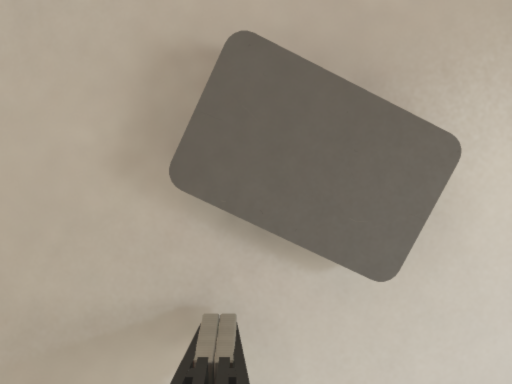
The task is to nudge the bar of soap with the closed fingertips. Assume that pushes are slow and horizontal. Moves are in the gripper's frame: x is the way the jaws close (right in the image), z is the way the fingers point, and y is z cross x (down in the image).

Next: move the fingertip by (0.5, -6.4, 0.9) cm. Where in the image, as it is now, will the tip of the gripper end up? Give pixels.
(235, 157)

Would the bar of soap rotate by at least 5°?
Yes.

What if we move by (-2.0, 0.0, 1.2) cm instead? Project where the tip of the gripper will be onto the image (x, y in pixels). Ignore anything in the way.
(173, 314)

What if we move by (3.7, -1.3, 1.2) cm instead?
(315, 284)
